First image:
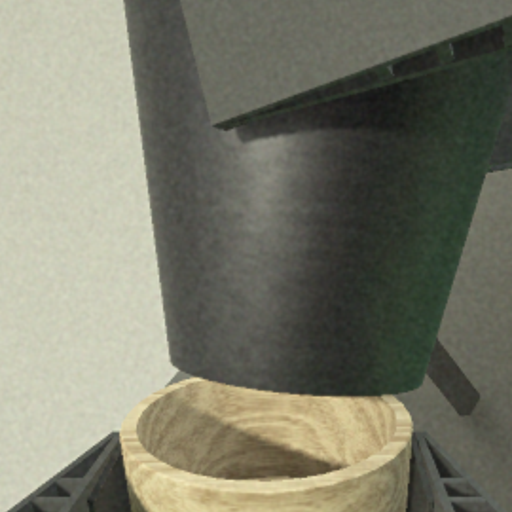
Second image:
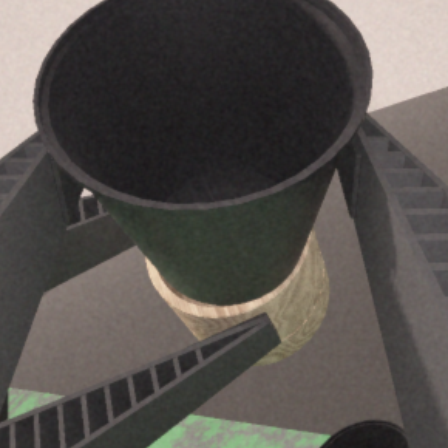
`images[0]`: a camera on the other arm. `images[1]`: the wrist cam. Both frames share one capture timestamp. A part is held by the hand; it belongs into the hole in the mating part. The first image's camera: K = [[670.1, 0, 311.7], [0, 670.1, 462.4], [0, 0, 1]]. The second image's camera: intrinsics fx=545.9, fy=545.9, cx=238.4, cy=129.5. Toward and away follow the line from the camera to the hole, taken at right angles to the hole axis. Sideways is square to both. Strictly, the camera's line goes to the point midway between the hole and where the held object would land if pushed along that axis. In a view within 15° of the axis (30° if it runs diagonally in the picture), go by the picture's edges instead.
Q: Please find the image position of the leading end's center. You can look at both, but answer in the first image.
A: (297, 367)

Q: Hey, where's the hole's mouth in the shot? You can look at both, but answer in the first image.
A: (267, 417)

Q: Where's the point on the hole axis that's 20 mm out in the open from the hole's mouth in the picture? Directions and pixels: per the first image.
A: (264, 317)

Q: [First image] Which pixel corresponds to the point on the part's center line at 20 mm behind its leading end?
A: (306, 259)

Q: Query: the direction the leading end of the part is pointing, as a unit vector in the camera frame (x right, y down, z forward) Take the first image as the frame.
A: [-0.09, 0.95, 0.31]

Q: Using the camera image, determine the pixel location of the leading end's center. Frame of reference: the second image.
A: (227, 230)

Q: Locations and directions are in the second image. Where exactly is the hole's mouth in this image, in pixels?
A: (225, 233)

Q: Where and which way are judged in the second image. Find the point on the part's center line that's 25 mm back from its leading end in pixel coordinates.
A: (220, 185)

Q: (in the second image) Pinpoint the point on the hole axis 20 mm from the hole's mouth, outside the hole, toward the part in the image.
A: (207, 200)

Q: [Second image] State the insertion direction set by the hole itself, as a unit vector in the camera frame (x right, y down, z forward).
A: [0.26, 0.64, 0.72]

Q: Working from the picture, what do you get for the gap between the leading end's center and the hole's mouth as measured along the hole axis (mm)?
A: 9.8

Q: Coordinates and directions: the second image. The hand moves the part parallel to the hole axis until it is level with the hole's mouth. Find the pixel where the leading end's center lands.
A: (235, 246)

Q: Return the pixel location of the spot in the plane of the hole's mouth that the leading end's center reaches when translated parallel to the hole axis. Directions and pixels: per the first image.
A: (298, 413)

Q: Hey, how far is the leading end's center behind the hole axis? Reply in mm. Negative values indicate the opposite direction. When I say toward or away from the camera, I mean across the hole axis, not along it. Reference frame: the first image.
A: 1.4

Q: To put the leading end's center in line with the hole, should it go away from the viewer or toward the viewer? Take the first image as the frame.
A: toward

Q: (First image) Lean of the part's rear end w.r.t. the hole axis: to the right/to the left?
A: right

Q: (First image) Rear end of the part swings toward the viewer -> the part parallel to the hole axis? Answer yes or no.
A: yes

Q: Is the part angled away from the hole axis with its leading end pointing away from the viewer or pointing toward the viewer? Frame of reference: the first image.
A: toward

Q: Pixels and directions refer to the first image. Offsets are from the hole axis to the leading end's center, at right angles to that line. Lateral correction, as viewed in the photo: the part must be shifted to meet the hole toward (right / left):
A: Left

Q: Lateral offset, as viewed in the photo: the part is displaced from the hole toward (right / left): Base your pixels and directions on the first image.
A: Right

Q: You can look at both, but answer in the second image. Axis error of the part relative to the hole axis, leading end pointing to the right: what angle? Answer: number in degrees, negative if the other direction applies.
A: -9

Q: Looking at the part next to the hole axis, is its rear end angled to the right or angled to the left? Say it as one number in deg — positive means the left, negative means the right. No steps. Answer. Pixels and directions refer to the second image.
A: -9
